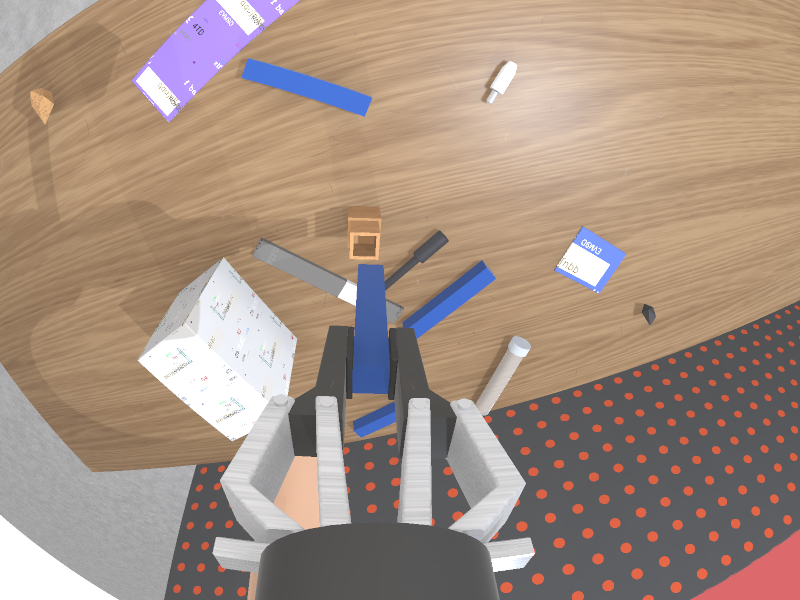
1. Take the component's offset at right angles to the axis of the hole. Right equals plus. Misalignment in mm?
3 mm
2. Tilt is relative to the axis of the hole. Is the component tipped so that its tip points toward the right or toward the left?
Its tip points toward the right.
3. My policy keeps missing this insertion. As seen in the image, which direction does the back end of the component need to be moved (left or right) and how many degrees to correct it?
Right, 1.8 degrees
